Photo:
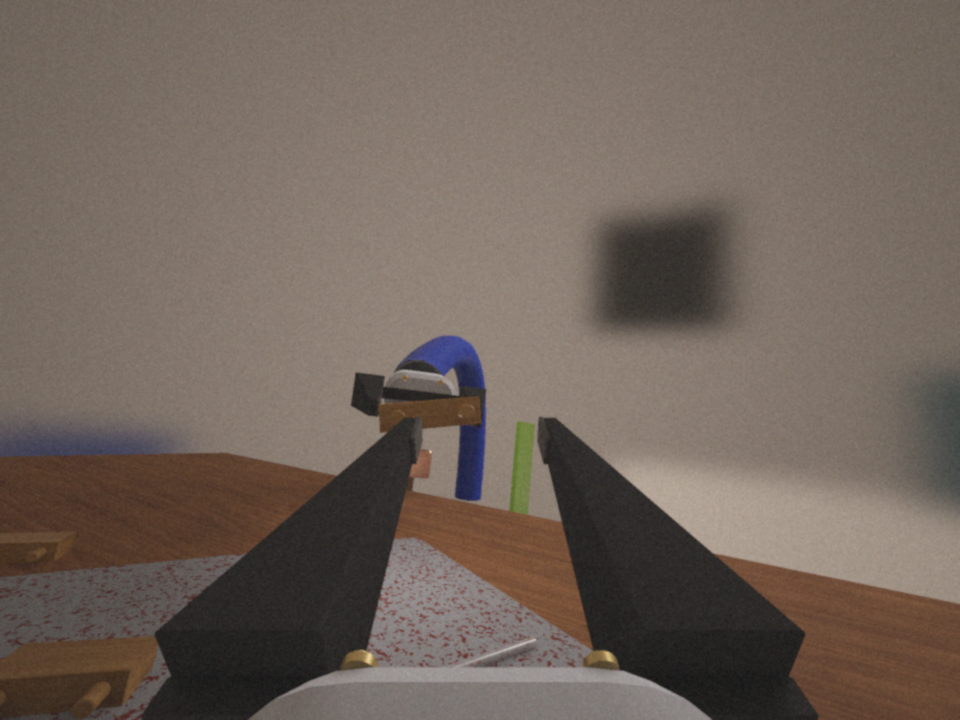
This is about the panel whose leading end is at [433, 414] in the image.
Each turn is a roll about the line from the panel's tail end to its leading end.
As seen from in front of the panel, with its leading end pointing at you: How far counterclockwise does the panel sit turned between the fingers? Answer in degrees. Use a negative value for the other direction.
11

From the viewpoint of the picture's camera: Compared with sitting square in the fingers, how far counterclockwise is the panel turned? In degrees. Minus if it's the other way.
11

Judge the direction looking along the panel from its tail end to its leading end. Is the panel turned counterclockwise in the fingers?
no

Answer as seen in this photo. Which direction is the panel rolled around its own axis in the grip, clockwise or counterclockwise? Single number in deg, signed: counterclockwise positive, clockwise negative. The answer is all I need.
11
